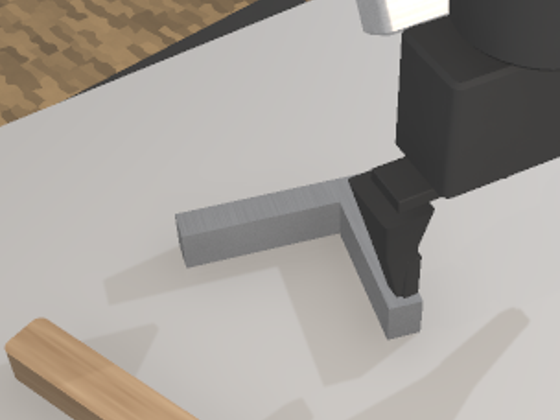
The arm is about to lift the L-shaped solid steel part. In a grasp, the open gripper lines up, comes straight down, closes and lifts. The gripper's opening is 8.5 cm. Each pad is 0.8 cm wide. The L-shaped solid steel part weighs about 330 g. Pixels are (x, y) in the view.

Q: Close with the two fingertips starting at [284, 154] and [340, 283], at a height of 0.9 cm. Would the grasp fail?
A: No
